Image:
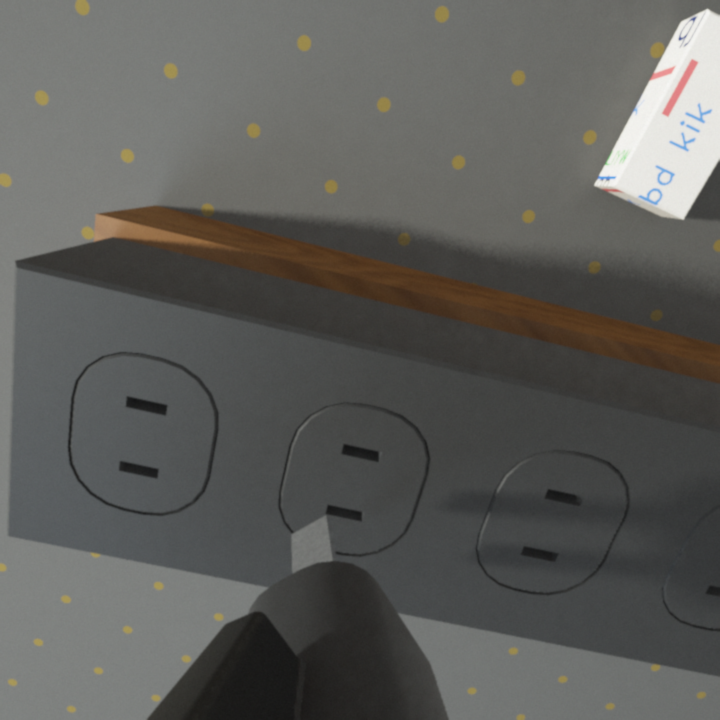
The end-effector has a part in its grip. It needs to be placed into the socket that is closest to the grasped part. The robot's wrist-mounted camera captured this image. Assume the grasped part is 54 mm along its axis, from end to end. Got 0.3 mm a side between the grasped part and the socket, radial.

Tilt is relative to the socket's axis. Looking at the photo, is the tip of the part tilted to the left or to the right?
To the left.
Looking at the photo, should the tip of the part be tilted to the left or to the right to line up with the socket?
To the right.
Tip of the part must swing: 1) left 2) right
2
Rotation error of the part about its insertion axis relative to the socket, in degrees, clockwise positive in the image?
-41.7
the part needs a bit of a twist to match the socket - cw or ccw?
cw
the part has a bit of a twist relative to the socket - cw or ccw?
ccw
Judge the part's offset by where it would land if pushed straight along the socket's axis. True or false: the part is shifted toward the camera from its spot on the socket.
False
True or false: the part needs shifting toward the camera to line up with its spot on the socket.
True
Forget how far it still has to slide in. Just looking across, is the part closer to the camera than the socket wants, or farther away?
farther away
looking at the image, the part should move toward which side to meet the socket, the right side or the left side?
the right side
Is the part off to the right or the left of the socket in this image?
The left
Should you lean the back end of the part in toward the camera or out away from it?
away
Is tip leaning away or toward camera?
away
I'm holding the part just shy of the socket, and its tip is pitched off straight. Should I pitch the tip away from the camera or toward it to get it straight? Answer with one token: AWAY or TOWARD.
TOWARD
